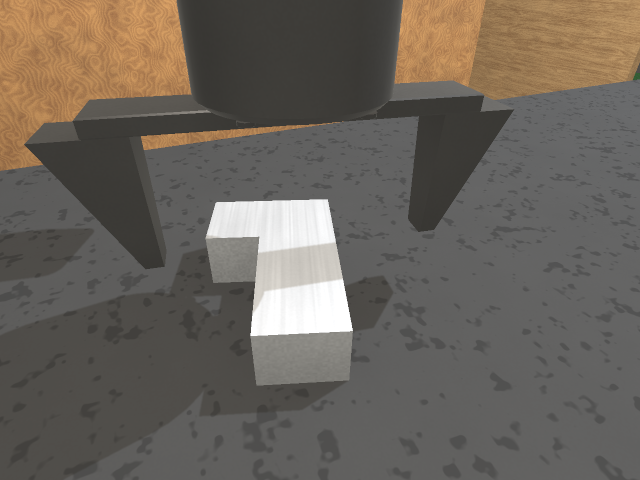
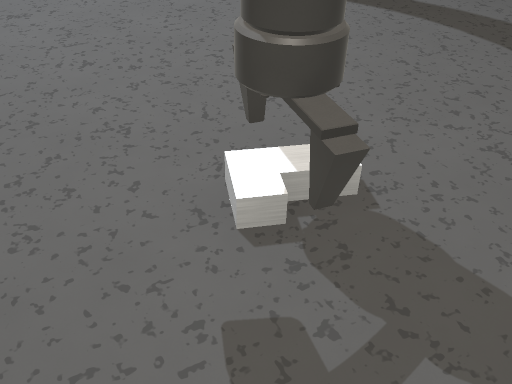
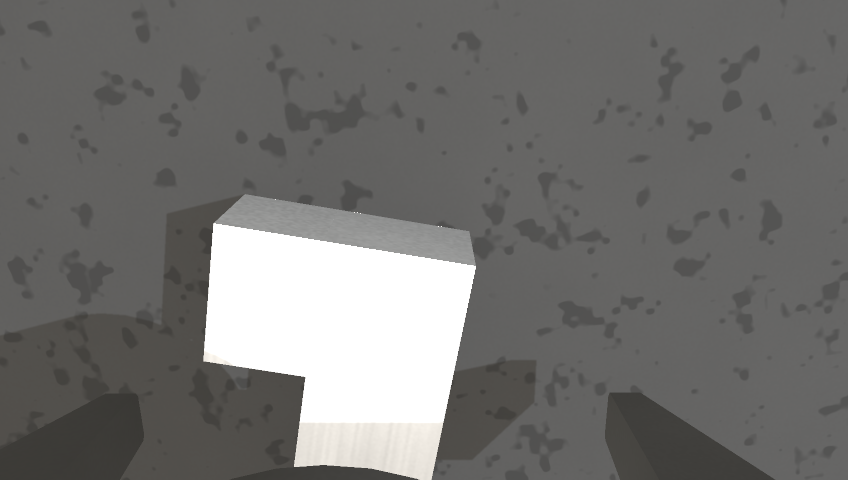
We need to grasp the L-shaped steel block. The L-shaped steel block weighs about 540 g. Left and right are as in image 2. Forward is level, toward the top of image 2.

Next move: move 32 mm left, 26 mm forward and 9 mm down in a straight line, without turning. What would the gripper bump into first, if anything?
The L-shaped steel block
